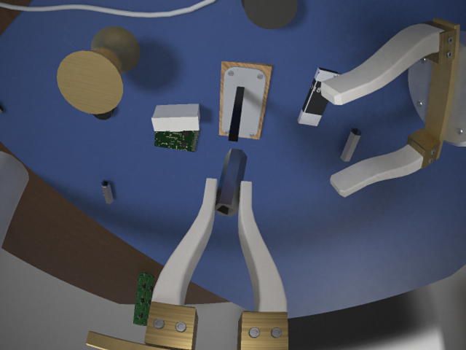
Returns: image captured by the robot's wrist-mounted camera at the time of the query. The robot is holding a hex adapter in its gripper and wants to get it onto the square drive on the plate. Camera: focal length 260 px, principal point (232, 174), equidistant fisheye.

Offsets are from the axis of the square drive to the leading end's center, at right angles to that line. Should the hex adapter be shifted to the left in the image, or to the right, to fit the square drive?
It should be shifted to the left.
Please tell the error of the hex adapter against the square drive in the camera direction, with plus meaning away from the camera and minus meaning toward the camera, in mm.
-2.2 mm
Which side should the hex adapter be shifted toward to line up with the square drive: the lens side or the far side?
the far side
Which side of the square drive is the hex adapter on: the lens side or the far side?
the lens side
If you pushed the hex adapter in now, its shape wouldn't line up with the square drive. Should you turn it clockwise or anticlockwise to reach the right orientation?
Turn it anticlockwise.
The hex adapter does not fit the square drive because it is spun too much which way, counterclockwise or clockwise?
clockwise
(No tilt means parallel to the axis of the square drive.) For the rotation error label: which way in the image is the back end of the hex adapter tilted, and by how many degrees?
Left, 4°
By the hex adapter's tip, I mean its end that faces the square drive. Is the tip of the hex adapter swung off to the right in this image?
Yes.
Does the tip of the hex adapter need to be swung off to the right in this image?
No.
